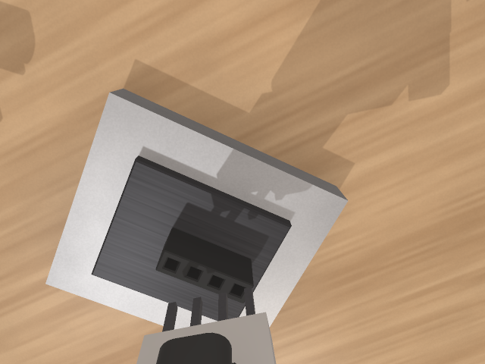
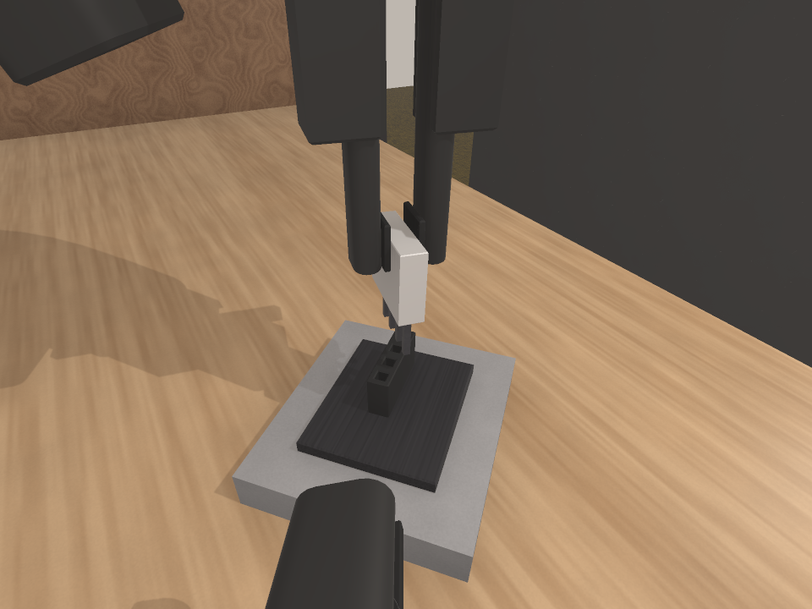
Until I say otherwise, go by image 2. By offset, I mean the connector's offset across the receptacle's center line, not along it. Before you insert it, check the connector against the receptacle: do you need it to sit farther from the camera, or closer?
Closer

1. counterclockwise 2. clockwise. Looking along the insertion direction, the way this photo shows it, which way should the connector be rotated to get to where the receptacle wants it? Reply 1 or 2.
2

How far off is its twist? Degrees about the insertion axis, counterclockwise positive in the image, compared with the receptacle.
+37

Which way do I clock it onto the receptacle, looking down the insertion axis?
Clockwise

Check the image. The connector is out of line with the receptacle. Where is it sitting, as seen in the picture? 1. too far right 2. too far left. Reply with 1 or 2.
1

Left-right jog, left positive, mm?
1.1 mm
